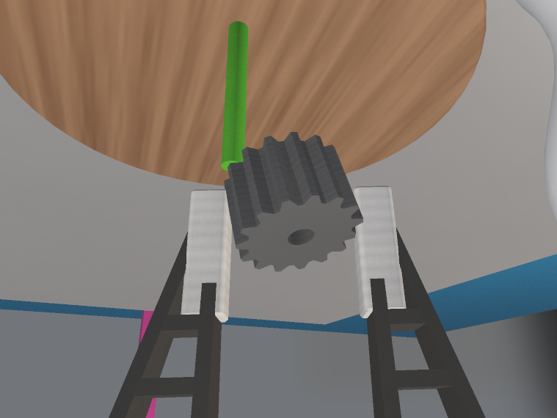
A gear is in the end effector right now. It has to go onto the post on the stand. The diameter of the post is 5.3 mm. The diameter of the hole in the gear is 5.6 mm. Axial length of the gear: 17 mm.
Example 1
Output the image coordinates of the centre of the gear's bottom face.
(283, 175)

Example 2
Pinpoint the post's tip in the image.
(232, 166)

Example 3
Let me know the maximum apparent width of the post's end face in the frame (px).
23 px

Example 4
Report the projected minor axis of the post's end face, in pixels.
11 px

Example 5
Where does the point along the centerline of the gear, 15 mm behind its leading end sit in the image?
(298, 229)

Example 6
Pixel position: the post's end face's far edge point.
(233, 171)

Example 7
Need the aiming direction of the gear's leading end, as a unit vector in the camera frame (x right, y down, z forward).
[-0.24, -0.77, 0.59]

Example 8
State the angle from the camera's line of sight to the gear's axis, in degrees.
50 degrees

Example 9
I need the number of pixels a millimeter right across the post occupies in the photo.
4.4

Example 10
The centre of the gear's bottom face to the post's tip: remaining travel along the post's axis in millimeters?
4 mm

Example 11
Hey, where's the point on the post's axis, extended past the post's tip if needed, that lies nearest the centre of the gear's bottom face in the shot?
(232, 181)

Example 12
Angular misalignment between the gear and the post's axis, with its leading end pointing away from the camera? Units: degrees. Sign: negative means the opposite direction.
+13

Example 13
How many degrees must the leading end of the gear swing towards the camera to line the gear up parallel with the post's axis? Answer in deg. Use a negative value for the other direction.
+13

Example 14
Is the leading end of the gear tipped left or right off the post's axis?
left

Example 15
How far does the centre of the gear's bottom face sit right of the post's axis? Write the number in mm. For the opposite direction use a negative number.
+11

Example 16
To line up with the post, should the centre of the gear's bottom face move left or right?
left

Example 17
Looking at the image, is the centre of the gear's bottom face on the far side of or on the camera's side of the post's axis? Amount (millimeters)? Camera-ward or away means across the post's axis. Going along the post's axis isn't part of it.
camera's side, 3 mm

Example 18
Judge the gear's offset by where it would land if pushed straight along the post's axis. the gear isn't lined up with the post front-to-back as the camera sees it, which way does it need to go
back, away from the camera
